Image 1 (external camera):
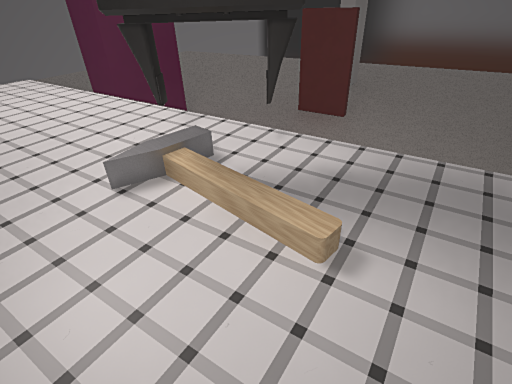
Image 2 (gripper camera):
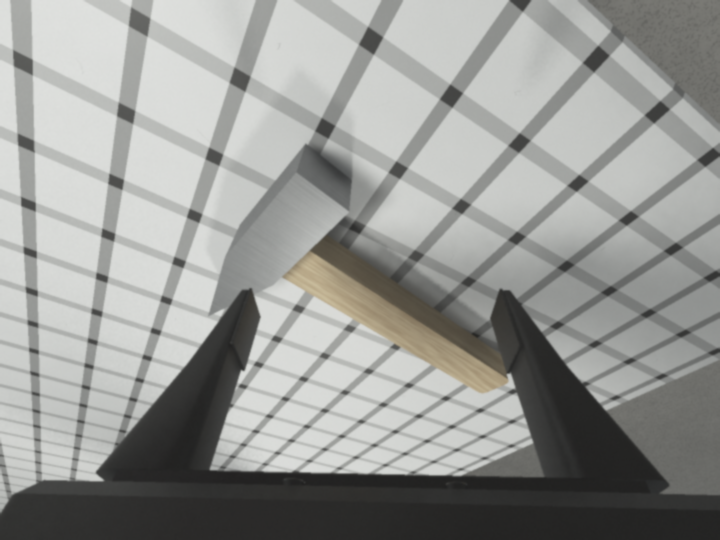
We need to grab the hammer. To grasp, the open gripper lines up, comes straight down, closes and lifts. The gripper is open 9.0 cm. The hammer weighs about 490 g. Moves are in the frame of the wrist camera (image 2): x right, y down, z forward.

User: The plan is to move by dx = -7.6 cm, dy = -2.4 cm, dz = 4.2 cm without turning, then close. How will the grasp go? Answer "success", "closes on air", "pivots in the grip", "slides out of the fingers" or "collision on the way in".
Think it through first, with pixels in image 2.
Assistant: Open fingertips: (128, 247) and (308, 246)
Their height above the table: 1.4 cm
Way in: a finger hits the hammer at (304, 249).
Answer: collision on the way in

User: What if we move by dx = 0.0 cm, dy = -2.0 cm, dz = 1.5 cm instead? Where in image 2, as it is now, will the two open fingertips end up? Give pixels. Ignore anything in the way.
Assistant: (266, 251) and (481, 251)

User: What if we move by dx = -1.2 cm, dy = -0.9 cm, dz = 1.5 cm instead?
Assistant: (237, 279) and (452, 279)

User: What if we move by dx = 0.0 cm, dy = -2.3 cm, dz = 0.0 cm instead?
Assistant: (256, 244) and (494, 243)

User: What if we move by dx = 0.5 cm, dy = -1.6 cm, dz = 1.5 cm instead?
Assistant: (279, 261) and (494, 261)
